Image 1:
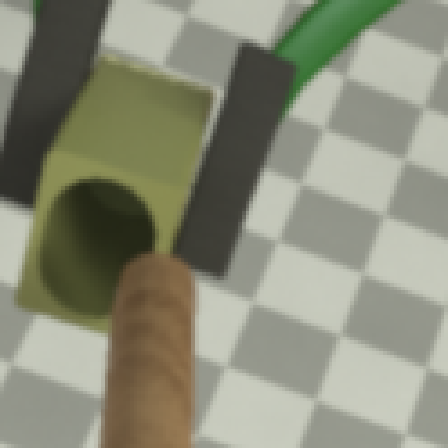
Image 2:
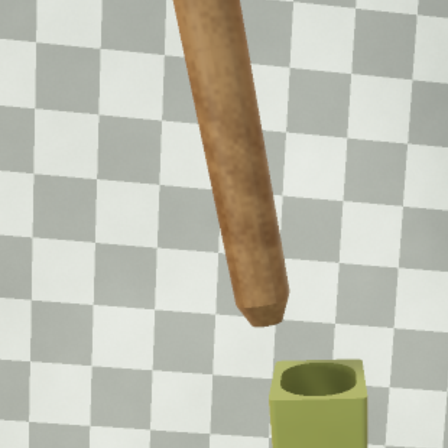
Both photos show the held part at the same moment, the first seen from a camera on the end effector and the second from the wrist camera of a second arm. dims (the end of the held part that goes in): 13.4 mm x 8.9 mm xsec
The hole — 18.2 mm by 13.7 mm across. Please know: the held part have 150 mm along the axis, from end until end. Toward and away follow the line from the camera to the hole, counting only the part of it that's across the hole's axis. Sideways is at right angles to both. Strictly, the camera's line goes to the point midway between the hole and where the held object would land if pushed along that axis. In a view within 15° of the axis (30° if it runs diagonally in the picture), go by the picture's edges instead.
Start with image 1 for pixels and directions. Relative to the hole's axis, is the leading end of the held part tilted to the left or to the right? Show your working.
Leading end at x=153, y=290
30 mm back along its center line: x=146, y=420
If it were straight, that would be at x=115, y=406
The difference has a component of 33.6 px to the right
At about 9.63 px/mm, that's 33.6 / 9.63 = 3.5 mm
Its rear end leans asin(3.5 / 30) = 7° that way, so its leading end points to the left
Final answer: left
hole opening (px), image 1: x=96, y=249
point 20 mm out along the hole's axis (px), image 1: x=69, y=317
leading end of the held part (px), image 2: x=267, y=320
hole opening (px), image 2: x=318, y=378
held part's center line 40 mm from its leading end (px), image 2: x=216, y=51
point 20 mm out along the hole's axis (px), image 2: x=314, y=265
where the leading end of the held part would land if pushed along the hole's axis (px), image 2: x=272, y=384
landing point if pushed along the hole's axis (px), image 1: x=166, y=252
